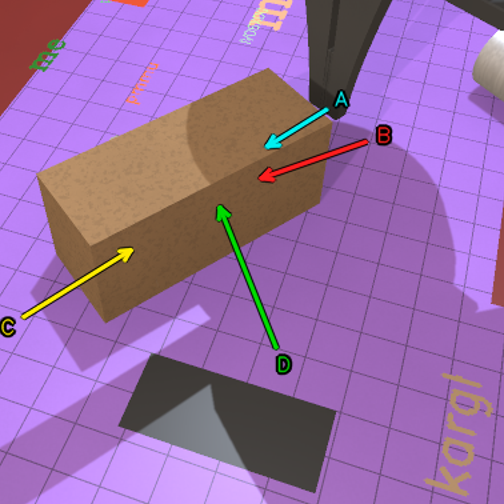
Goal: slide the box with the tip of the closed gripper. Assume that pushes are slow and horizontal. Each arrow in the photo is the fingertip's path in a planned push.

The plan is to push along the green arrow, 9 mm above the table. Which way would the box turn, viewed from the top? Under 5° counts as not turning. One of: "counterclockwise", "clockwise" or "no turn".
counterclockwise

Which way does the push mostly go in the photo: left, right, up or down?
up

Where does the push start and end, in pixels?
From [276, 347] to [219, 207]
